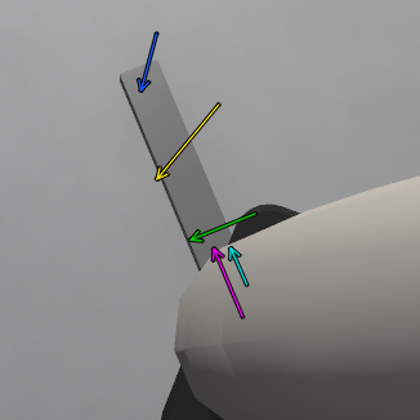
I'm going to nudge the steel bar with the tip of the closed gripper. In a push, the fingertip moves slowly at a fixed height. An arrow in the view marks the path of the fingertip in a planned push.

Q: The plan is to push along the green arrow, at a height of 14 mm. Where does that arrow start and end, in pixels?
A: From (255, 213) to (190, 239)

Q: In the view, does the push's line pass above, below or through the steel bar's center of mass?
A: Below it

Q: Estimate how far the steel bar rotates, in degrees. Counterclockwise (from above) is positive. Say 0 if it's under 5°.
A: -22
